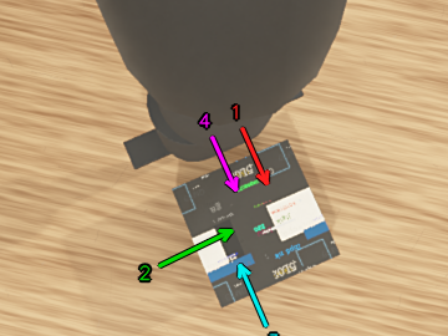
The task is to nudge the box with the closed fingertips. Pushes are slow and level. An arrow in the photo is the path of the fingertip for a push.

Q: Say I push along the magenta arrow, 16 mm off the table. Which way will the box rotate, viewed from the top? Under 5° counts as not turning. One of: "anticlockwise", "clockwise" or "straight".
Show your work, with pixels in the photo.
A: The push goes from [212, 137] to [235, 189].
In the photo, it goes mostly down.
The center of mass is at [251, 221].
The push's line passes through the center of mass.
Pushing down, through the center of mass, slides it with almost no turn.
Answer: straight
